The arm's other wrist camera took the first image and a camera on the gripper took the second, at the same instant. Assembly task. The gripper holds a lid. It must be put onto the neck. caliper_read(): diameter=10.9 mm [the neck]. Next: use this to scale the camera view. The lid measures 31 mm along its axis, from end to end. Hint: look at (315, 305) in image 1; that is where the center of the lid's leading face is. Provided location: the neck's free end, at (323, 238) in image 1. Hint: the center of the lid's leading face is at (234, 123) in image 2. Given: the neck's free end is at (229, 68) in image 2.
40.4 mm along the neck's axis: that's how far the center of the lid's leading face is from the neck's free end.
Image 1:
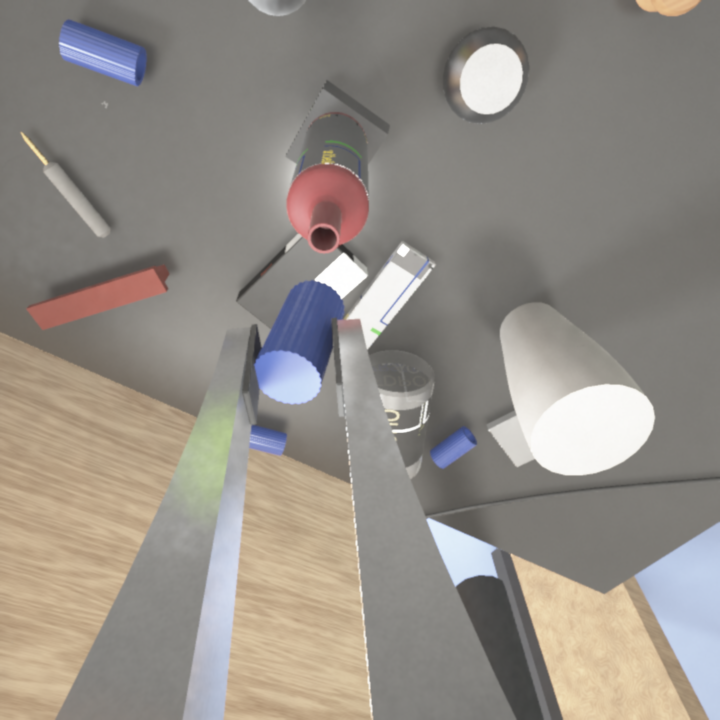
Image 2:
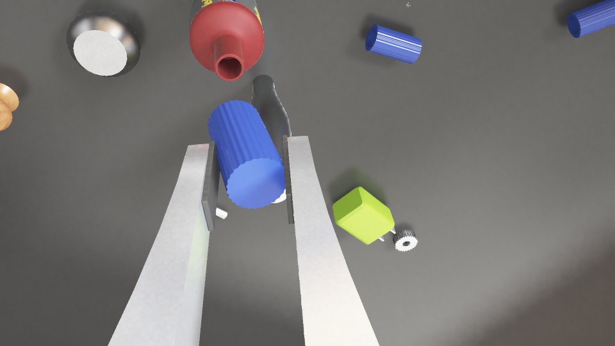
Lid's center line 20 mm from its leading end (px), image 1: (298, 350)
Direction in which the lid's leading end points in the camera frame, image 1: [0.15, -0.62, 0.77]
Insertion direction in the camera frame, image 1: [0.00, -0.62, 0.78]
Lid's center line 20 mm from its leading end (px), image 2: (248, 160)
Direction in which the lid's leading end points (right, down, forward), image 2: [-0.31, -0.58, 0.75]
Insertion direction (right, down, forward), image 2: [-0.17, -0.61, 0.78]
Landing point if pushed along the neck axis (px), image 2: (229, 66)
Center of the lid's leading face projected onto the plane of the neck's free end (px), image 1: (324, 240)
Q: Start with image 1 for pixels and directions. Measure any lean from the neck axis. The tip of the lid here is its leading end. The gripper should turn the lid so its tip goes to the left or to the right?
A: So the tip goes to the left.
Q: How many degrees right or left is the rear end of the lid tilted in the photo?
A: 8° left.
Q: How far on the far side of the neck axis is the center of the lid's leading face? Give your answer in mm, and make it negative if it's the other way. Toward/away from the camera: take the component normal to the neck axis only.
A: 1
